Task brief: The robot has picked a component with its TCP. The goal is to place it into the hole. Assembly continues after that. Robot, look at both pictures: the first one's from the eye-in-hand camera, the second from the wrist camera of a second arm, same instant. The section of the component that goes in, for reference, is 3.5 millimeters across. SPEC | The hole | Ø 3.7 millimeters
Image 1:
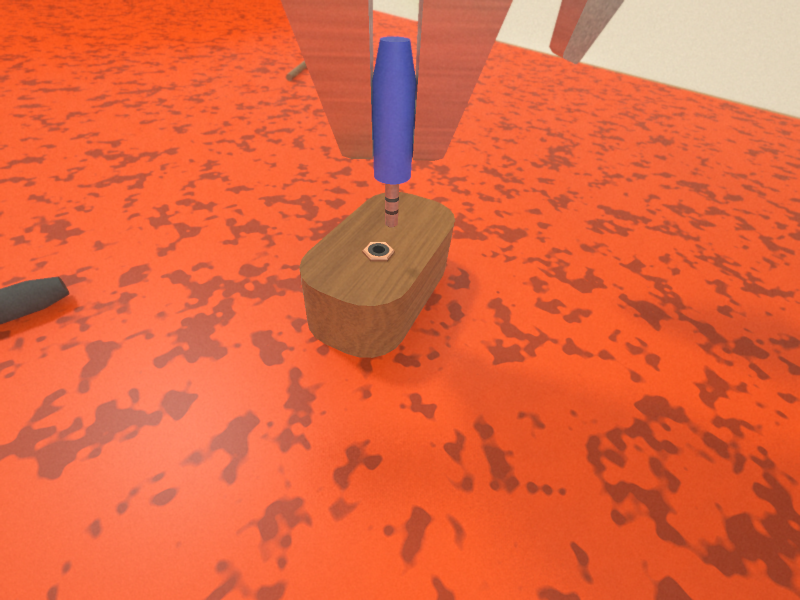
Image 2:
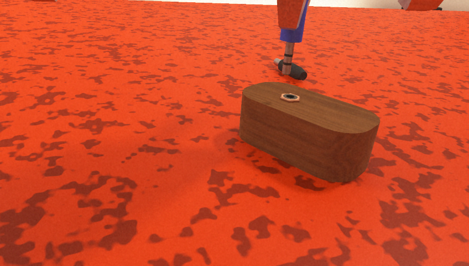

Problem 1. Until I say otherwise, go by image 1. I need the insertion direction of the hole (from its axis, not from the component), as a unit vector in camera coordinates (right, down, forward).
[-0.06, 0.73, 0.68]

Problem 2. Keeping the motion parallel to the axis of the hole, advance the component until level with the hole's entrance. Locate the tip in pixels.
[389, 256]

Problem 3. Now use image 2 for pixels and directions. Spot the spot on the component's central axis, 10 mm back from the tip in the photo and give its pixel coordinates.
[289, 50]

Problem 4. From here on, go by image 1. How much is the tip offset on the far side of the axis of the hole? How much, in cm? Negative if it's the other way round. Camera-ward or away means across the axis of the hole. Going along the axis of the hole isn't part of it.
-0.30

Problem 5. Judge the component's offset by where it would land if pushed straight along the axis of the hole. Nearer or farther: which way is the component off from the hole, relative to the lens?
Nearer

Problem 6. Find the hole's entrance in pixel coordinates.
[378, 249]

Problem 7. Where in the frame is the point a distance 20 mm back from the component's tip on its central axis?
[392, 150]

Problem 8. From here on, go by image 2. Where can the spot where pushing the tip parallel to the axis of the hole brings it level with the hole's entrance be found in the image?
[282, 97]

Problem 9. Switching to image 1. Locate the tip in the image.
[391, 225]

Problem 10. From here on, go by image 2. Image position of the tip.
[285, 74]

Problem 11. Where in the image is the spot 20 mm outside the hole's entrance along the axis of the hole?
[297, 51]

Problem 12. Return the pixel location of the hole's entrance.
[290, 96]

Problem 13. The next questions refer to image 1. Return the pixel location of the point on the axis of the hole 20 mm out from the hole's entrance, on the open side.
[381, 186]
